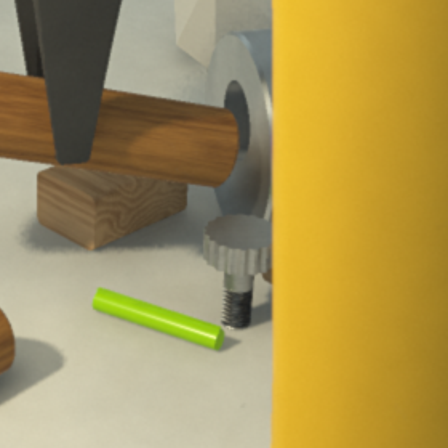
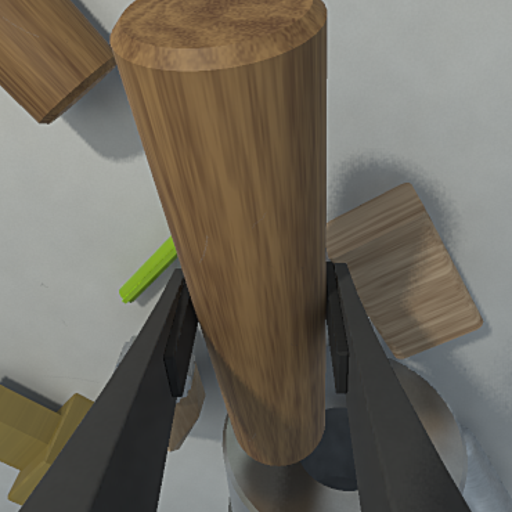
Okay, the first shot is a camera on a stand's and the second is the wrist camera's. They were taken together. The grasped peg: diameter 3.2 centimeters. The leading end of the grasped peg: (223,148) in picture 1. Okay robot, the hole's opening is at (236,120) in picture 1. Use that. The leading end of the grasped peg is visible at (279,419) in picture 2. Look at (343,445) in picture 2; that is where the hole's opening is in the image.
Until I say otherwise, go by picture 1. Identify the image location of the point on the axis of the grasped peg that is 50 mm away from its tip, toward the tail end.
(107,130)
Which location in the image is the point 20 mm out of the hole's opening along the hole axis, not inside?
(190,124)
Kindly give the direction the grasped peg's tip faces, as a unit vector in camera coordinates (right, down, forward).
[0.90, 0.12, 0.42]
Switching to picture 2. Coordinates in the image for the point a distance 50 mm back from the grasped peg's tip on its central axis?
(267,341)
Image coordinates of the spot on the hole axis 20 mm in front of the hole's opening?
(344,407)
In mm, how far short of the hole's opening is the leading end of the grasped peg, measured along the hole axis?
13.1 mm
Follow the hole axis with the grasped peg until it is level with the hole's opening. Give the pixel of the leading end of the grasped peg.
(280,444)
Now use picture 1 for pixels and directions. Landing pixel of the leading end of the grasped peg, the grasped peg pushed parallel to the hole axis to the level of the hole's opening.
(254,145)
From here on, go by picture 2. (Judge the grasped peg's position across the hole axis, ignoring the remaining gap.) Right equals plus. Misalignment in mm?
-22.5 mm
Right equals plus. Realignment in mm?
22.5 mm
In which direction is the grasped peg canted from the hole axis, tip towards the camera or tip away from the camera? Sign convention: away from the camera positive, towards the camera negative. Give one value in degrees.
14.7
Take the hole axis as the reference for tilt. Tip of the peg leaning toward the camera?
No
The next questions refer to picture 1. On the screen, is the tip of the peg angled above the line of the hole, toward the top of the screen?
No
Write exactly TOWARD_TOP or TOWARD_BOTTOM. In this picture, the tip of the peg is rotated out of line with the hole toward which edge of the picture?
TOWARD_BOTTOM
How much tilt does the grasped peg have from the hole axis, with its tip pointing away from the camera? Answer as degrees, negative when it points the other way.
7.8
